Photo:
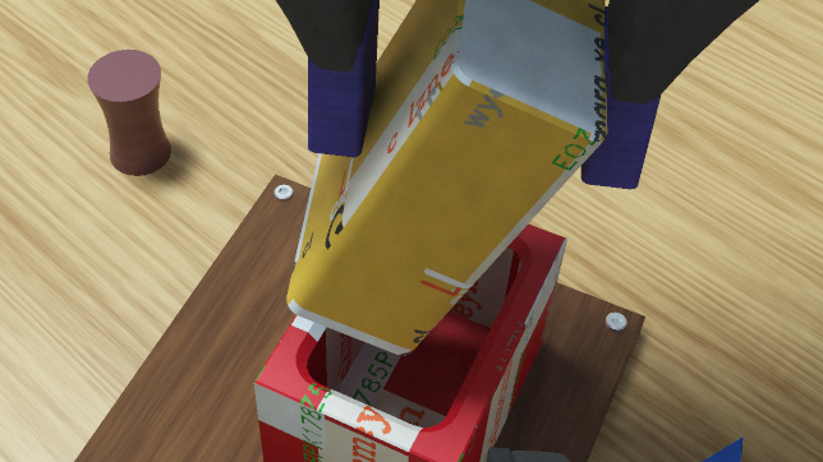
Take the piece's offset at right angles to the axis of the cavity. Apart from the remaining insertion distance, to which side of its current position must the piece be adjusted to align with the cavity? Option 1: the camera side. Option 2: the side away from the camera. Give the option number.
1
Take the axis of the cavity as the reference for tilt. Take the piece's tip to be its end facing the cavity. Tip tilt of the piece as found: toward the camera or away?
As found, the tip is tilted 2° toward the camera.
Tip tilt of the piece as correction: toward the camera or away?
As correction, the tip should be tilted 2° away from the camera.
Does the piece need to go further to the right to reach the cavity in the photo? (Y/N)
Y
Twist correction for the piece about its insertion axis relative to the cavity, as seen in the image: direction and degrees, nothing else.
clockwise 17°
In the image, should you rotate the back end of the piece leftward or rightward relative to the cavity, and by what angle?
Leftward, 24°
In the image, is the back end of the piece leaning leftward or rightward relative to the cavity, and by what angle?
Rightward, 24°
